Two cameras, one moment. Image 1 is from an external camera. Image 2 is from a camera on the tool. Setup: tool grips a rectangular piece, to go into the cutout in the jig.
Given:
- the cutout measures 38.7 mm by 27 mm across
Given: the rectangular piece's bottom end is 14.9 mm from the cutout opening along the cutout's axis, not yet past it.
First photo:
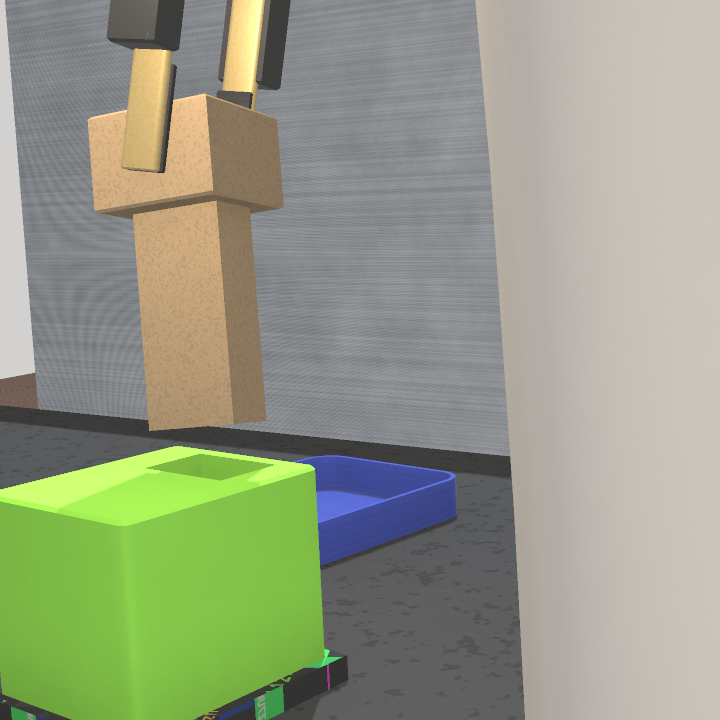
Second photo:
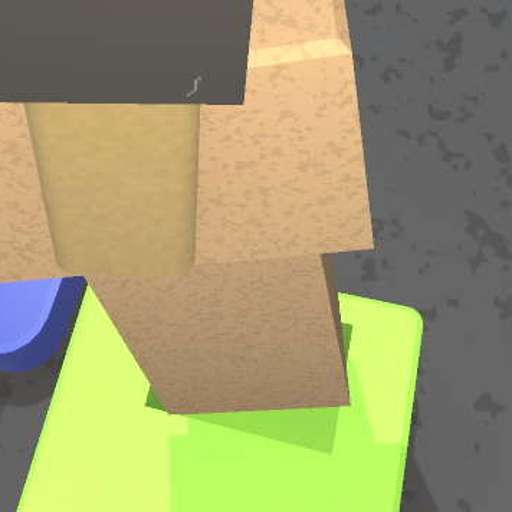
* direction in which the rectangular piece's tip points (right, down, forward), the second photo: [0.27, 0.62, 0.74]
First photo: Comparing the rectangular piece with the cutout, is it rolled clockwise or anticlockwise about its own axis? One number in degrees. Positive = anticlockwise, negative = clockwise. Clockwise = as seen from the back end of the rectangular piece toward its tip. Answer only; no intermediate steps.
15.0
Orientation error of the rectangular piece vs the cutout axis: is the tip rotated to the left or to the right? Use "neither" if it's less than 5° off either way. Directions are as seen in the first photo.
neither
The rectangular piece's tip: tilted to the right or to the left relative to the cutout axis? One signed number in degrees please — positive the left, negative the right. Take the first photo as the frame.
-0.8
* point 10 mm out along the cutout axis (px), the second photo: (246, 351)
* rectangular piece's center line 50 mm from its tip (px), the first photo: (197, 282)
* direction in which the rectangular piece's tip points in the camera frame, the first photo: [0.08, 1.00, -0.04]
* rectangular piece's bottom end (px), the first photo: (208, 426)
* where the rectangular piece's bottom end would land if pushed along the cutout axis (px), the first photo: (210, 468)
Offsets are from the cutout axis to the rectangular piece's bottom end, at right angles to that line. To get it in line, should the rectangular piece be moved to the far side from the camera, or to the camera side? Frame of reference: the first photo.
To the far side from the camera, 3 mm.
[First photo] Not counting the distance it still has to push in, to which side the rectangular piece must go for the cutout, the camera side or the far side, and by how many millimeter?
To the far side, 3 mm.
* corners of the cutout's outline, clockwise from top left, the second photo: (176, 286), (353, 324), (331, 454), (144, 406)
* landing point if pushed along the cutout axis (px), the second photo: (258, 375)
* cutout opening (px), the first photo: (209, 466)
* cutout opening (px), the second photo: (249, 365)
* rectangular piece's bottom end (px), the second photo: (255, 354)
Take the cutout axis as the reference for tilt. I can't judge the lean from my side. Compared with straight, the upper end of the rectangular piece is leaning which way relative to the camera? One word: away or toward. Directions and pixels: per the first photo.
away
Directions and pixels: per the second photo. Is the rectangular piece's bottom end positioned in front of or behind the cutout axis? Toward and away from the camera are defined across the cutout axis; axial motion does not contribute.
in front
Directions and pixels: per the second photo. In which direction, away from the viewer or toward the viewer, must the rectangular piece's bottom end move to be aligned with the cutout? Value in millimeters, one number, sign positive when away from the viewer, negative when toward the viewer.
2
